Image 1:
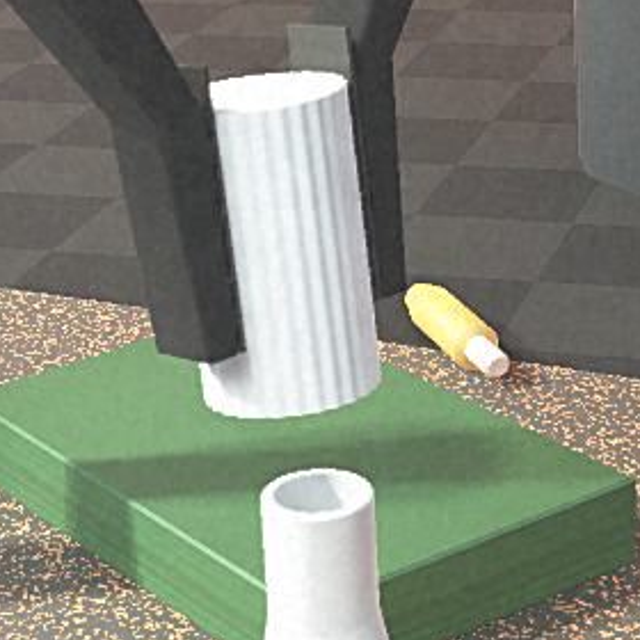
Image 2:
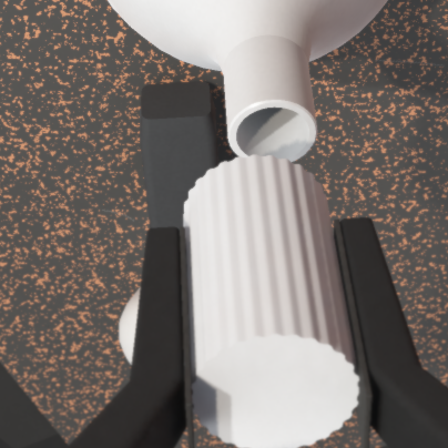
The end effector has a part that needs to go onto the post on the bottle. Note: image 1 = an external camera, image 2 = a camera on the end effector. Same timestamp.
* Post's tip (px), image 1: (317, 493)
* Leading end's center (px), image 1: (293, 387)
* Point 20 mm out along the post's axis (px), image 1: (307, 322)
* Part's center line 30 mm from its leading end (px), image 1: (257, 110)
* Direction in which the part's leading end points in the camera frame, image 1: [0.12, 0.96, 0.27]
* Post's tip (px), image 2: (272, 135)
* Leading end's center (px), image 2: (255, 212)
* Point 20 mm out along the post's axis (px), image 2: (284, 241)
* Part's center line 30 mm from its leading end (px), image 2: (273, 382)
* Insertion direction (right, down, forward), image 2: [-0.01, -0.68, 0.73]
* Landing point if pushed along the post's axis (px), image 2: (249, 140)
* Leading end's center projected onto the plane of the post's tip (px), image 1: (300, 505)

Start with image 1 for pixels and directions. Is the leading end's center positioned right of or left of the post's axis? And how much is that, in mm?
Left, 1.9 mm

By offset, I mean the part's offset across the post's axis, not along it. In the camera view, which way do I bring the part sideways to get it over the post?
To the right

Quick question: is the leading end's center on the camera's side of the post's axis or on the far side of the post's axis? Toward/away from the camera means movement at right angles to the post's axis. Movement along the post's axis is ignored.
Camera's side

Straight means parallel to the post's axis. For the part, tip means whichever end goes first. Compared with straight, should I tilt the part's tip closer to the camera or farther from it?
Farther from the camera.

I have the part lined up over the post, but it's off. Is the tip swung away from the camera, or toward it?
Toward the camera.

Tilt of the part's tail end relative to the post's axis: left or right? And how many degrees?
Left, 4 deg

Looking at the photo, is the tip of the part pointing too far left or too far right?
It's pointing too far right.
